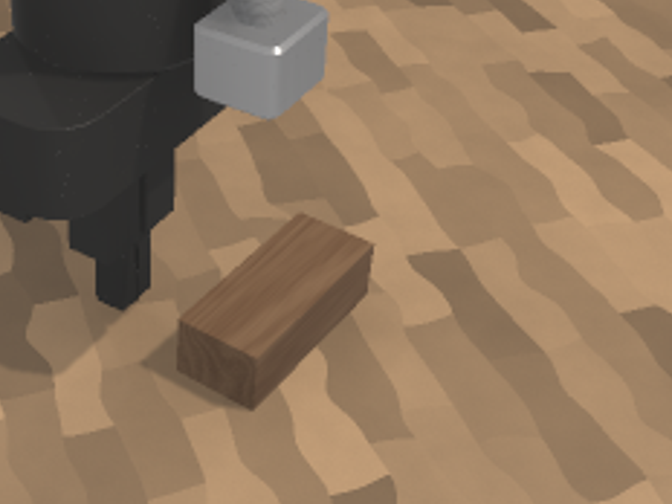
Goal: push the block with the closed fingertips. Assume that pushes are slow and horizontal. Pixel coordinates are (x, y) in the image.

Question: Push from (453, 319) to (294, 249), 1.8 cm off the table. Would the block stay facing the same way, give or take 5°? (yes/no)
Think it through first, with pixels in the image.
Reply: In the image, it goes mostly left.
The center of mass is at (277, 306). Projected to the push's height, it's at (278, 293).
The push's line passes above the center of mass.
Pushing left, above the center of mass, turns it counterclockwise.
Answer: no
